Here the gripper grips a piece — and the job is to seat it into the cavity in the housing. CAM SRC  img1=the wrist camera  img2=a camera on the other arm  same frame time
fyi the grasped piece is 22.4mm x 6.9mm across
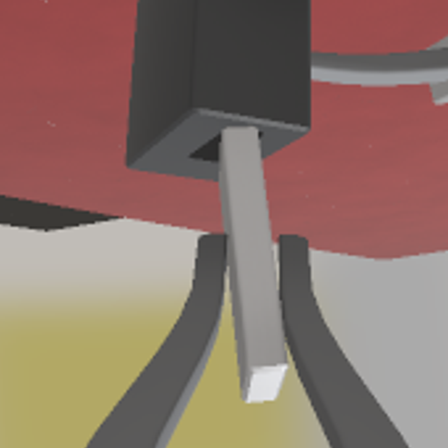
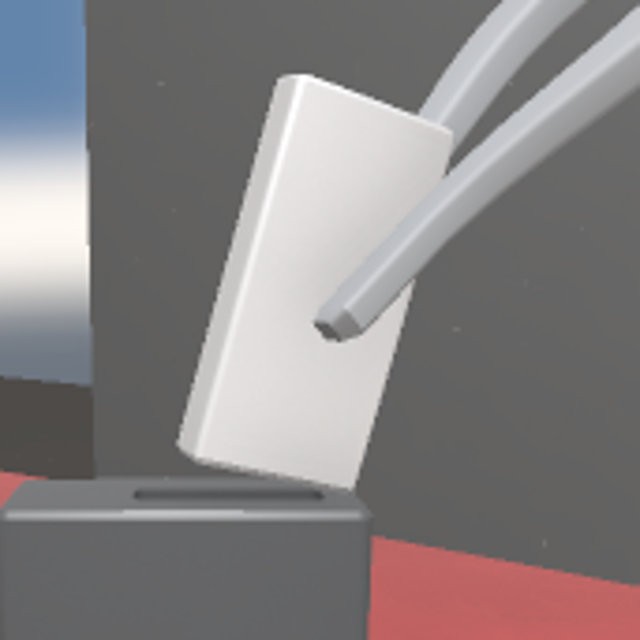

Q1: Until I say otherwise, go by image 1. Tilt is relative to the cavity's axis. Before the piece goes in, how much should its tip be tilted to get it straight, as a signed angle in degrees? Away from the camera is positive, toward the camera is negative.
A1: -13°

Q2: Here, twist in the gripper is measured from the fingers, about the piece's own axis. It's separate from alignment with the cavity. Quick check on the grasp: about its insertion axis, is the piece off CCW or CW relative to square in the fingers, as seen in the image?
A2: CW

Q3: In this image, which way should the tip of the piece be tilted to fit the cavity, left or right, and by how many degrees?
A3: Right, 7 degrees

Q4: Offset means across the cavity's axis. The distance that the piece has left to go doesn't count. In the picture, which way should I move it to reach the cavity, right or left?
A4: left

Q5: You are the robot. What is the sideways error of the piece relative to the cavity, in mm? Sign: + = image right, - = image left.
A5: +3 mm

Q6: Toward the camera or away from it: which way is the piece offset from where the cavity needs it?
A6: Toward

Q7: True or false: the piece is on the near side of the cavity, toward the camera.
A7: True

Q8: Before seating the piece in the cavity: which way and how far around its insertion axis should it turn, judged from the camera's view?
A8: clockwise 21°

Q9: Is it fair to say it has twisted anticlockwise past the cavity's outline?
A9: Yes

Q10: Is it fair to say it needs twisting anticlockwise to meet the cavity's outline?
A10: No
